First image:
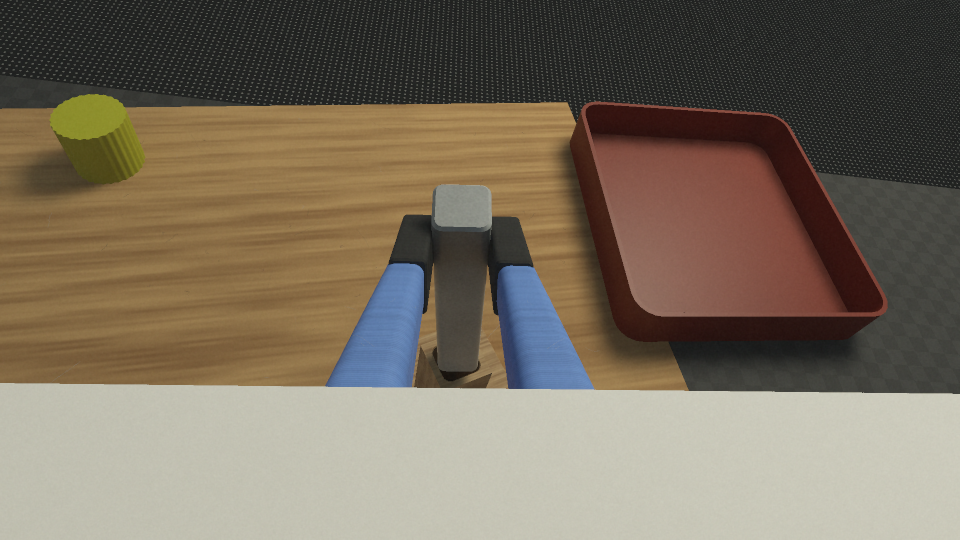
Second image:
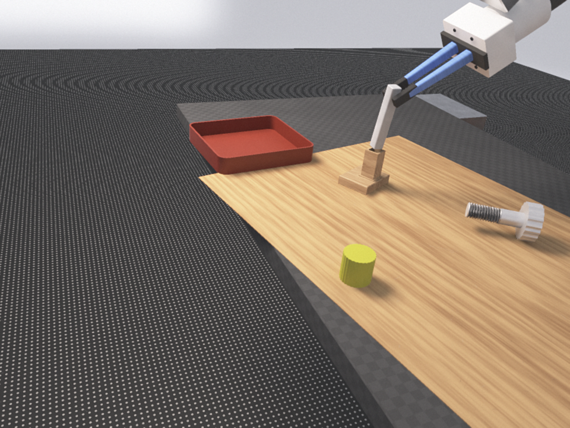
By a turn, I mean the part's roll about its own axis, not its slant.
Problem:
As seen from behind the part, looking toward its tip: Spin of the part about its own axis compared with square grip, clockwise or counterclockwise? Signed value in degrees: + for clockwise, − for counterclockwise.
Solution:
0.0
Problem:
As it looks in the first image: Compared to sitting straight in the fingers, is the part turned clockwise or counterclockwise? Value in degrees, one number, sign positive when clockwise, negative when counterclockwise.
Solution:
0.0
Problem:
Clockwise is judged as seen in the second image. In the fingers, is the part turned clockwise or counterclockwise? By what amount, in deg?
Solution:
0.0°
